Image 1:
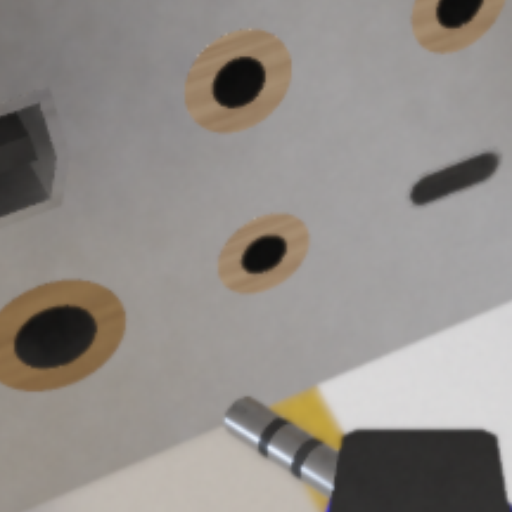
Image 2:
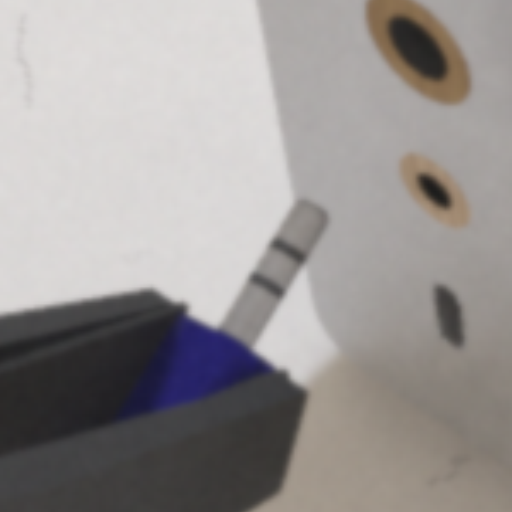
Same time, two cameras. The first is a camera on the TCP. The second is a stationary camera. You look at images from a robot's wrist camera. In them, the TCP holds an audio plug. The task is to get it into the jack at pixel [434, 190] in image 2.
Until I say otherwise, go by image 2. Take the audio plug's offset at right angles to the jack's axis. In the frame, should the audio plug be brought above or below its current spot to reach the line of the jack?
Below

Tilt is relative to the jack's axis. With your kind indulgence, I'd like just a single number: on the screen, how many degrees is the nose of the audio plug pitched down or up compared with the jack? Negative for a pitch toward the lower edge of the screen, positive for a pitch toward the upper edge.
+16°

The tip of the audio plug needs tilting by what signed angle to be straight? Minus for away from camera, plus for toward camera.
-15°

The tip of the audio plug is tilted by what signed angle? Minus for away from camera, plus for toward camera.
+15°

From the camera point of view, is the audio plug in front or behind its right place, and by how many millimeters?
In front, 6.7 mm

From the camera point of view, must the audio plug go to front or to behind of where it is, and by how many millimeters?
To behind, 6.7 mm

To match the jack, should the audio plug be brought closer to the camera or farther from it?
Farther
